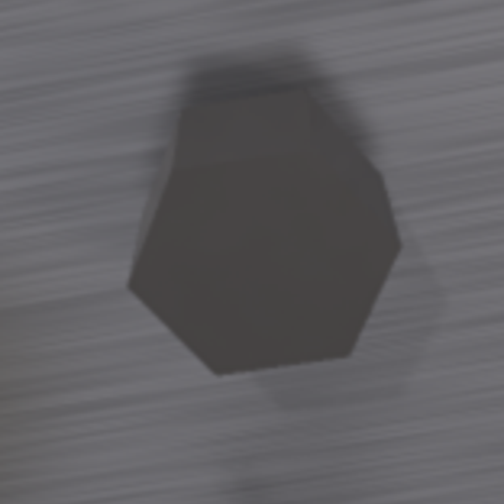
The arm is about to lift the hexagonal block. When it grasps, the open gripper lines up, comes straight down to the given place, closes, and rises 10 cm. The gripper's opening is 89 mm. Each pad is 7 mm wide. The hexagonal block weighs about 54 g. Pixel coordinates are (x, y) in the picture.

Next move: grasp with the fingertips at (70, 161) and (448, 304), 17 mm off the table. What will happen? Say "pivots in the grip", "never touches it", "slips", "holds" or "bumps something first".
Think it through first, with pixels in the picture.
Way in: clear.
The fingers overlap it by 12 mm from their tips.
Width at the pads: 49 mm
Once gripped, the pads press on it head-on.
Weight: about 54 g
Center of mass: (262, 227), 0 mm horizontally from the middle of where it's gripped
The pads can hold that.
Answer: holds
